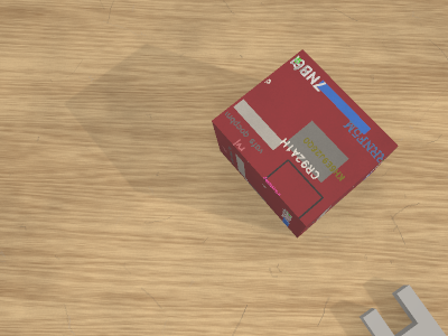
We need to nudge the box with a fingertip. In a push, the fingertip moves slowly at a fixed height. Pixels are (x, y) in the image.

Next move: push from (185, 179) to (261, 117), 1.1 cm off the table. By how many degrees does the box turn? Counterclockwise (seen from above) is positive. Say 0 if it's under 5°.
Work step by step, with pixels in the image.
In the image, it goes mostly right.
The center of mass is at (299, 148). Projected to the push's height, it's at (297, 155).
The push's line passes above the center of mass.
Pushing right, above the center of mass, turns it clockwise.
Answer: -41
